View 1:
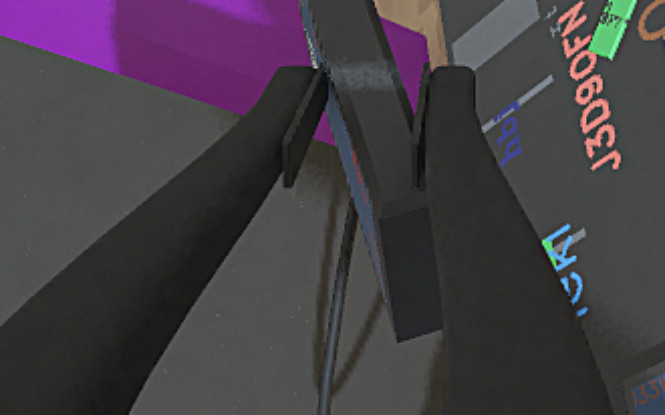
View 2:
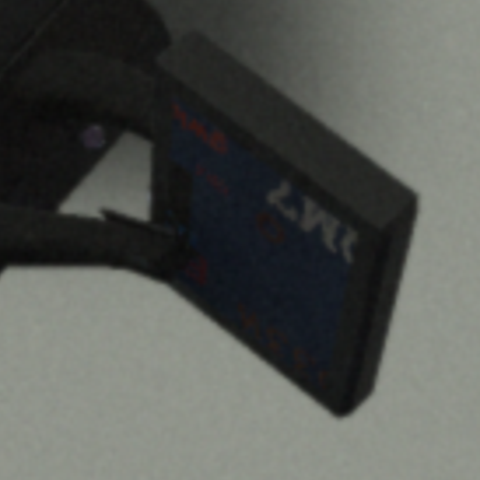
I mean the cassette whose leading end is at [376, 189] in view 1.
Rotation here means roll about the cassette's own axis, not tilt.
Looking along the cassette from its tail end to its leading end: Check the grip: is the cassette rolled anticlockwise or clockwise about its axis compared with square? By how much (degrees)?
18 deg anticlockwise
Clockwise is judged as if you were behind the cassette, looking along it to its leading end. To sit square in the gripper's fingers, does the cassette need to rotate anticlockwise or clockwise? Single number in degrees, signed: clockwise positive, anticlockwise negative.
18
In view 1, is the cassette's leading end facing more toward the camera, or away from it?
Away
